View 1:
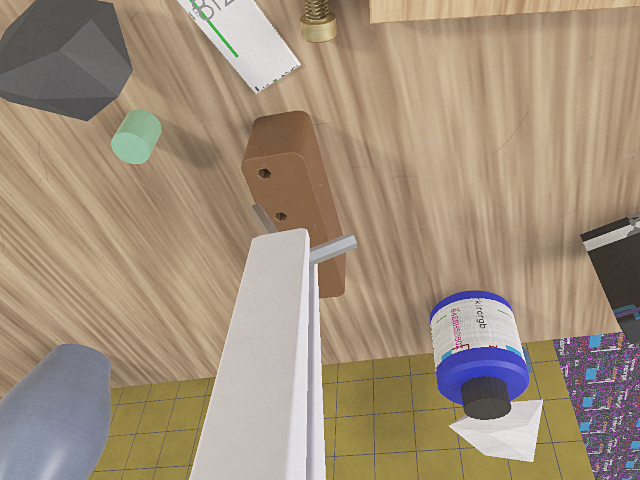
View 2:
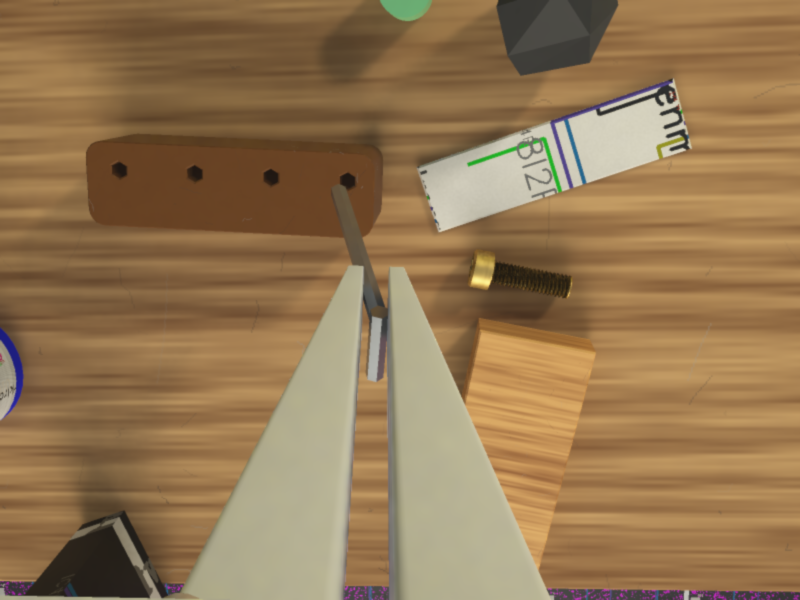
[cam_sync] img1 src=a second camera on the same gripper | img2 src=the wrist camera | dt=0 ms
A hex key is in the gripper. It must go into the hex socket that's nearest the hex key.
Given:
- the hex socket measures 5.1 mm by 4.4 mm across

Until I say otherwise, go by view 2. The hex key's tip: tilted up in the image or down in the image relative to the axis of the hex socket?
Up

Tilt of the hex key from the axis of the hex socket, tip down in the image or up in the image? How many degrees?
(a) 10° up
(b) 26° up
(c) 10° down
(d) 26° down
b

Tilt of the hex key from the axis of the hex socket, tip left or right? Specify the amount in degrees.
17° left

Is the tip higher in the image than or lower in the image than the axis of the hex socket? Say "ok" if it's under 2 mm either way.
ok

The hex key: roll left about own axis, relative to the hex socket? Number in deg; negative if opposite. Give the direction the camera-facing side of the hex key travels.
0
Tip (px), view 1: (256, 209)
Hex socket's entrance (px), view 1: (264, 174)
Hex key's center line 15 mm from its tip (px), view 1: (264, 222)
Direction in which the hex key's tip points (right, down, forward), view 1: [-0.30, -0.34, 0.89]
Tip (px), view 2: (337, 190)
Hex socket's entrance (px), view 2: (347, 181)
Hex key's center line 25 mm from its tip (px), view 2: (356, 247)
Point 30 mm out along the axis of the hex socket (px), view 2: (332, 196)
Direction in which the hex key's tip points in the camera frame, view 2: [-0.23, -0.65, 0.72]
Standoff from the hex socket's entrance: 20 mm
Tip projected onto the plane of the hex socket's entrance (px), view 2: (347, 180)
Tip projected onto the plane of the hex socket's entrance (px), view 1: (263, 174)

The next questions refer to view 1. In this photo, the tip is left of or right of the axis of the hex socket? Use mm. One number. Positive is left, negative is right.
0
